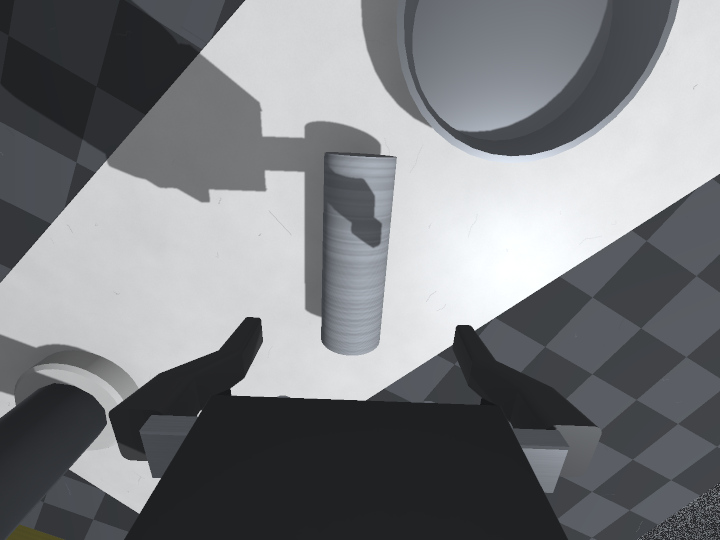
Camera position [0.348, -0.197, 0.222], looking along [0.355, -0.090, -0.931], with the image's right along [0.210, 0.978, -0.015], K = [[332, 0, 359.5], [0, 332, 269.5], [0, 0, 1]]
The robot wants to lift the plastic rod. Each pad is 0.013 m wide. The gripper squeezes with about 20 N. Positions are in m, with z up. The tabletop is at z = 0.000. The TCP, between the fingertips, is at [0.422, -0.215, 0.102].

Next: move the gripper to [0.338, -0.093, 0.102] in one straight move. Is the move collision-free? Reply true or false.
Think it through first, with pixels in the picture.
Path of the gripper's tip: [358, 334] to [697, 27]
Height above the table: 0.102 m to 0.102 m
Nothing is in the way.
Answer: true

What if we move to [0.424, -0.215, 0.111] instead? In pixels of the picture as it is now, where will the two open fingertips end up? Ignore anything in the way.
[256, 347] and [460, 354]

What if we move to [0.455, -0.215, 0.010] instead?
[313, 299] and [426, 304]
